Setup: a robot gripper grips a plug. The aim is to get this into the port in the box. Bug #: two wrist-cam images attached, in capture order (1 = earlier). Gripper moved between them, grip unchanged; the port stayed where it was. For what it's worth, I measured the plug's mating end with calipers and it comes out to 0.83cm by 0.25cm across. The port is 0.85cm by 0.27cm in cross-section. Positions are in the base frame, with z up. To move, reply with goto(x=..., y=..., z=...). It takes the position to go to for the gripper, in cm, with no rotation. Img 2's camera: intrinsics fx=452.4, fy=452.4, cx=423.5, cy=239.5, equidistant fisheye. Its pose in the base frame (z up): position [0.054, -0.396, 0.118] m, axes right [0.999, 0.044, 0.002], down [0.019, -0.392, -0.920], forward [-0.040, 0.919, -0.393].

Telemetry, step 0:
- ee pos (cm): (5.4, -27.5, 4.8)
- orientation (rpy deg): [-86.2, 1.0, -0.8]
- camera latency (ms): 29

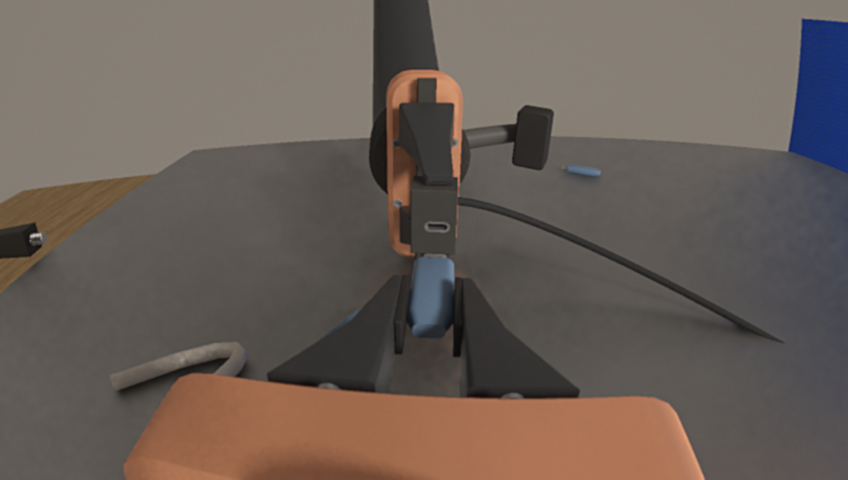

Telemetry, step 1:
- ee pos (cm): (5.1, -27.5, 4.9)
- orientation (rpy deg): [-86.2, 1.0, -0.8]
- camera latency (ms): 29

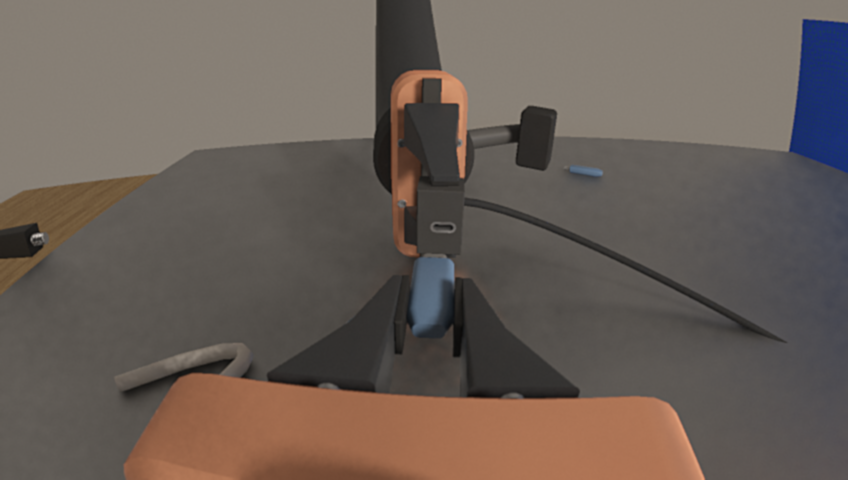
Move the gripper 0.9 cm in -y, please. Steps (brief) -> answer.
Now at (5.1, -27.5, 4.9)
Move by (0.0, -0.9, 0.0)
x: 5.1 + 0.0 = 5.1
y: -27.5 - 0.9 = -28.4
z: 4.9 + 0.0 = 4.9
=> goto(x=5.1, y=-28.4, z=4.9)
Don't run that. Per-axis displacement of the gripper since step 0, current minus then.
(-0.3, 0.0, 0.1)
